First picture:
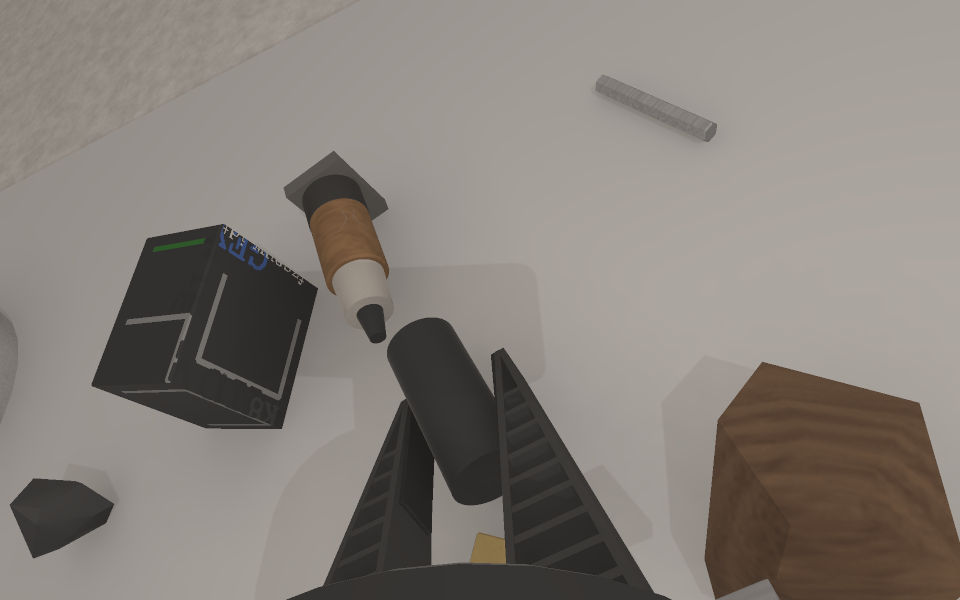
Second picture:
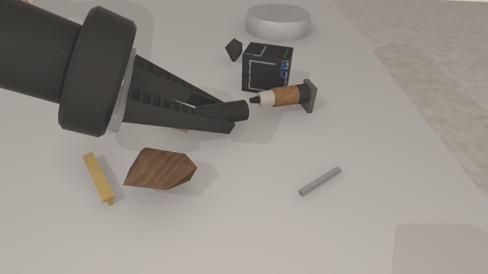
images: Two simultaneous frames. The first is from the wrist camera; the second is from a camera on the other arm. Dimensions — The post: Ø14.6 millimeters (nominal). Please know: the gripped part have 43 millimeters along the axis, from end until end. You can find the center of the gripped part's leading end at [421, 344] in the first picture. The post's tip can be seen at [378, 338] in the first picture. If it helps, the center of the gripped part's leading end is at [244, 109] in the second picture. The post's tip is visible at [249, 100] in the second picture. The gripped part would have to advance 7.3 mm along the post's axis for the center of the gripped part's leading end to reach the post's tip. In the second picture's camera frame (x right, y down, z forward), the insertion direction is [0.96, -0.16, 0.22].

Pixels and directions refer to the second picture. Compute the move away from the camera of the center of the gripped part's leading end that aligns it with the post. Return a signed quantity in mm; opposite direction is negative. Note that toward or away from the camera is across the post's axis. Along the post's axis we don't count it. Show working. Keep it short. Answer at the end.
The second picture: leading end at [244, 109], post at [249, 100]
The first picture: leading end at [421, 344], post at [378, 338]
Let g be the gap along the axis, d the offset away from the second picture's camera, and s the offset downward in the second picture
s ≈ 7.6 mm
In the second picture it looks 5.4 mm out along the axis: 0.97 g + 0.26 d = 5.4
In the first picture it looks 9.7 mm across the axis (right is positive): -0.5 d + 0.86 s = 9.7
Solving: g = 7.3 mm, d = -6.3 mm
Final answer: 6.3

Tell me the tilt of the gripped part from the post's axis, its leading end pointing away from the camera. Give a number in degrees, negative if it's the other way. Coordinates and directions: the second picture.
9

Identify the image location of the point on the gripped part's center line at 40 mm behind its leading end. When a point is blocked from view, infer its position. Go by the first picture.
[486, 466]

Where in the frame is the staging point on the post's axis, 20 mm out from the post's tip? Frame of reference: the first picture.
[398, 401]

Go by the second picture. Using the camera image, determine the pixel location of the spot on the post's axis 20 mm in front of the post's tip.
[228, 103]

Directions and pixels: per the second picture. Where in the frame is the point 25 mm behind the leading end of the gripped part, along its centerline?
[218, 114]

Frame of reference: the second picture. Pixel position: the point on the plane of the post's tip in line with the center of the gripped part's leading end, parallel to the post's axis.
[252, 108]

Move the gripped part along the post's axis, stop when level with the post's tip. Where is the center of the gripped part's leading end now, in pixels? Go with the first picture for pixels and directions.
[412, 323]
